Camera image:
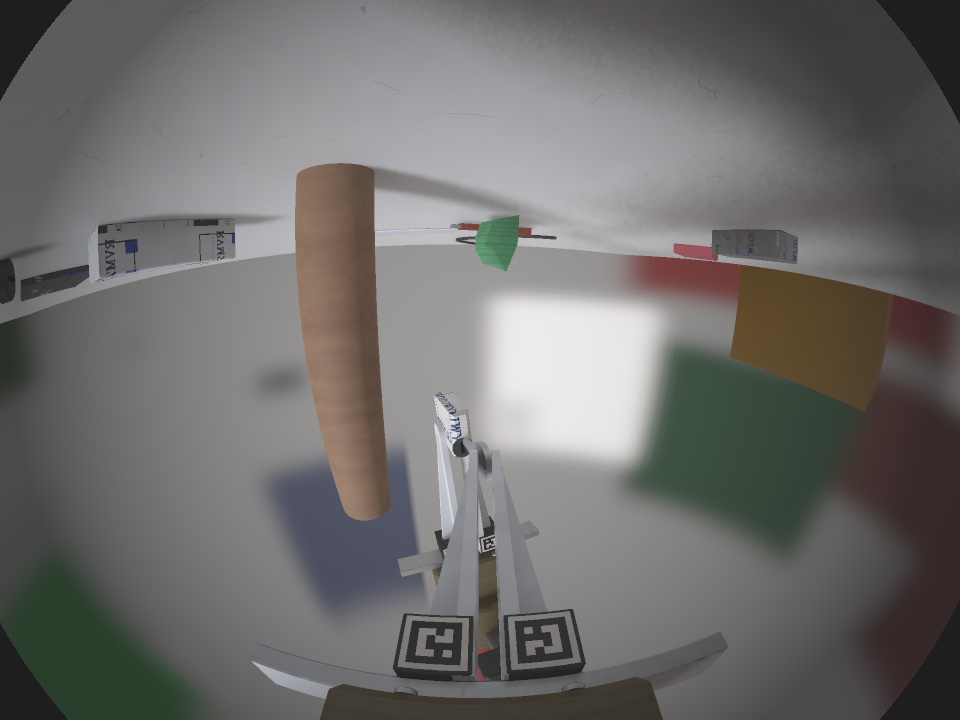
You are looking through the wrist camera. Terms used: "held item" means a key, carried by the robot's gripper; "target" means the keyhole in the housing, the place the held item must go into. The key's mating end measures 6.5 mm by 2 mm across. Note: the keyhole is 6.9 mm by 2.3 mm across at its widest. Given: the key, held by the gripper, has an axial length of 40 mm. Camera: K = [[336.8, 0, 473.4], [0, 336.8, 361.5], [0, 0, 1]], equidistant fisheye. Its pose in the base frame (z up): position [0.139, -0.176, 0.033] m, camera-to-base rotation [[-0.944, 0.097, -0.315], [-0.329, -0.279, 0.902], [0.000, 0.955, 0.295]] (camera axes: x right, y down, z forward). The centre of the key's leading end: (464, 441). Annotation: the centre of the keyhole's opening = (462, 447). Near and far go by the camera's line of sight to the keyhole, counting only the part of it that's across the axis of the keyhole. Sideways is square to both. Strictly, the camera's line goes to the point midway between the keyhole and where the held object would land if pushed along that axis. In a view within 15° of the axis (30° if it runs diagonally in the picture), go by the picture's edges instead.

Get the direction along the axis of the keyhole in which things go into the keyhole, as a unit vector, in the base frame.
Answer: [0.00, 1.00, 0.09]
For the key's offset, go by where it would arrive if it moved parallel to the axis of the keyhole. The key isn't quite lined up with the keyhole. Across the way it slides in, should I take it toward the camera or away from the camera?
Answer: away
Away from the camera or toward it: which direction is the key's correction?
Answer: Away from the camera.
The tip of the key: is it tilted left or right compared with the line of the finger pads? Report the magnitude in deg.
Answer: left, 19°
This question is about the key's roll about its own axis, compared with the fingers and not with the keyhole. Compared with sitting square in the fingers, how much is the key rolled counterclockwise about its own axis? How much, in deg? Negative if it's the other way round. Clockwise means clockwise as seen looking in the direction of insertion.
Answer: 3
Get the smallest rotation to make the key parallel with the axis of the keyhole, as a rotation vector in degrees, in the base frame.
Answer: [-6, 0, -1]
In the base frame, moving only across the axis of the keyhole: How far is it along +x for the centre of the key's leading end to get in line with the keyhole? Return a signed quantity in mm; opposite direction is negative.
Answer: 1.1
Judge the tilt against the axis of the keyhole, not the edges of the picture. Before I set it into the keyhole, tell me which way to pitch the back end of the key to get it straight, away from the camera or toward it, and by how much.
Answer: Away from the camera by 5°
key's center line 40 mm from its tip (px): (489, 468)
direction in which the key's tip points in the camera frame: [-0.31, -0.09, 0.95]
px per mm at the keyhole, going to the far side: 1.5
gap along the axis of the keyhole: 0.3 mm
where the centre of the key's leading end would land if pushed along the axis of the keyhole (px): (464, 441)
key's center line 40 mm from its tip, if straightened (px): (490, 475)
